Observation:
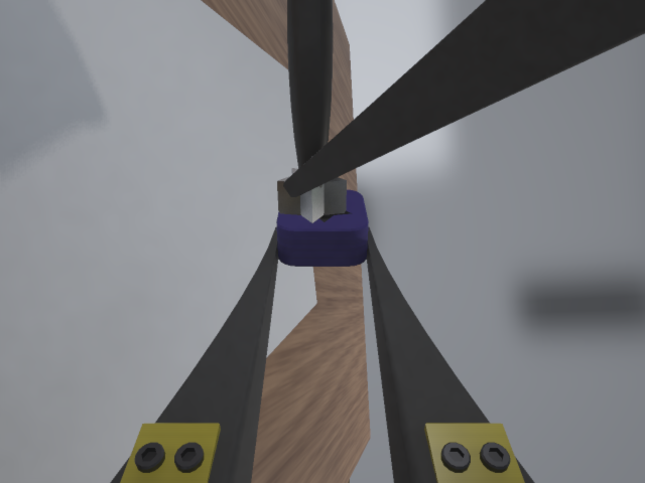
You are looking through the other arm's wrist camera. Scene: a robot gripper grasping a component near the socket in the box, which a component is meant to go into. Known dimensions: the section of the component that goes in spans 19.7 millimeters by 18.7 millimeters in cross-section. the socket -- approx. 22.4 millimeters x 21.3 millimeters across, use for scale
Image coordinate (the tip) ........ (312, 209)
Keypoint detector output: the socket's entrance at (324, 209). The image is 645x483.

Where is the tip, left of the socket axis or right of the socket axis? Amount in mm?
left, 4.1 mm
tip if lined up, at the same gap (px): (324, 164)
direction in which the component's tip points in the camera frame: [0.00, 0.89, 0.46]
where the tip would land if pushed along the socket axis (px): (312, 263)
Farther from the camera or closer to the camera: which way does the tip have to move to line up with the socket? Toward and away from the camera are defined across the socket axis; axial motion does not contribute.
farther
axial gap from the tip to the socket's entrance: 19.0 mm
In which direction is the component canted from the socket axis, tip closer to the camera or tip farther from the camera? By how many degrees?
closer, 0.8°
